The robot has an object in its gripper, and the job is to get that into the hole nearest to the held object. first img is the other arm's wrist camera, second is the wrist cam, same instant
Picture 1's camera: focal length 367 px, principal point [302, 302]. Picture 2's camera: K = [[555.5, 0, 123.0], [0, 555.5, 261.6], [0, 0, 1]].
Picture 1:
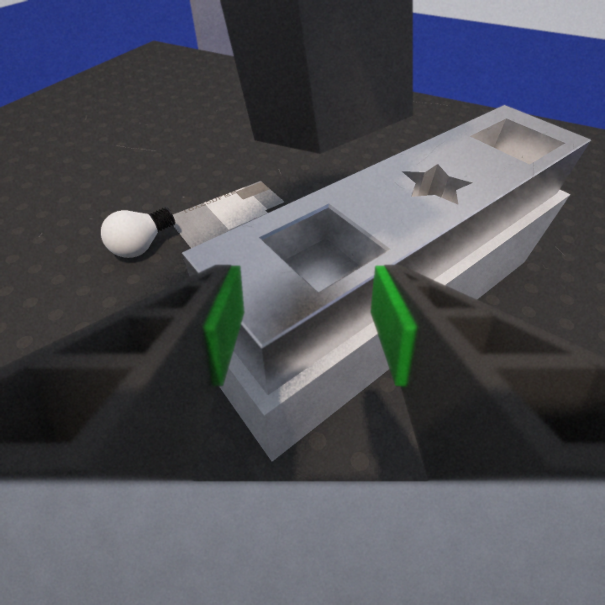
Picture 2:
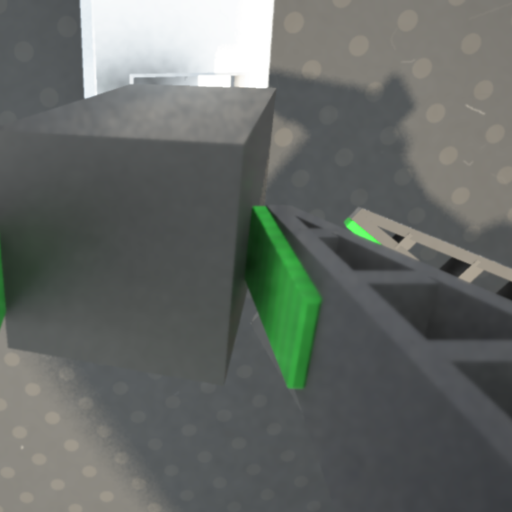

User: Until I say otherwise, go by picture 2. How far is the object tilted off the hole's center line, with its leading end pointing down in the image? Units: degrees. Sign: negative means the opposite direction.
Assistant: -1

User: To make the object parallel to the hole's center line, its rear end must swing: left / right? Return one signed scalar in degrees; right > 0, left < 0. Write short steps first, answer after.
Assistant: Leading end at [197, 158]
50 mm back along its center line: [139, 225]
If it were straight, that would be at [237, 224]
The difference has a component of 96.4 px left
At about 6.46 px/mm, that's 96.4 / 6.46 = 14.9 mm
Its rear end leans asin(14.9 / 50) = 17° that way, so its leading end points right
Final answer: 17

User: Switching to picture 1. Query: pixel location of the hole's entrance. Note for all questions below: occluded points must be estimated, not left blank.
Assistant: [324, 243]

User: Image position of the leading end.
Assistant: [329, 128]

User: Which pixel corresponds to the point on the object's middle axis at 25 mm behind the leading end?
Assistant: [316, 22]

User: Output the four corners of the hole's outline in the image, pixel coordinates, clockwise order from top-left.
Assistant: [262, 237], [328, 205], [387, 249], [318, 290]

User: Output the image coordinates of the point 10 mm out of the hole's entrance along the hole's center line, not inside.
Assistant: [325, 222]

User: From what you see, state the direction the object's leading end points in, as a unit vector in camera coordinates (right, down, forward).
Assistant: [0.18, 0.78, 0.60]

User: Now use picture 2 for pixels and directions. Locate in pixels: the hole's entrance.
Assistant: [188, 133]

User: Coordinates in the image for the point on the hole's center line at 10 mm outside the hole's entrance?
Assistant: [191, 139]

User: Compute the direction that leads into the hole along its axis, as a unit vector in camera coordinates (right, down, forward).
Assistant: [0.00, -0.37, 0.93]

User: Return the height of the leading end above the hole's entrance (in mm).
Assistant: 42.1 mm

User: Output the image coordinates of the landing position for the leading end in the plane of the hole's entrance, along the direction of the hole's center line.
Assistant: [180, 130]

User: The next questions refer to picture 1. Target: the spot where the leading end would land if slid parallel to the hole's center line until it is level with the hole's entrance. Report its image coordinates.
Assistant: [321, 239]

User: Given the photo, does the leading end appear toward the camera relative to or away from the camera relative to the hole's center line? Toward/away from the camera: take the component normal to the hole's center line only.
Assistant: away

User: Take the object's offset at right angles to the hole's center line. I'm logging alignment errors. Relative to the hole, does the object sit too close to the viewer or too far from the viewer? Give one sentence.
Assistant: It sits too far from the viewer.

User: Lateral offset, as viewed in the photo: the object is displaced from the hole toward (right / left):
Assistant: Left

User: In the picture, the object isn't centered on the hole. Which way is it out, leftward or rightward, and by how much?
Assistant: Leftward, 1.1 mm
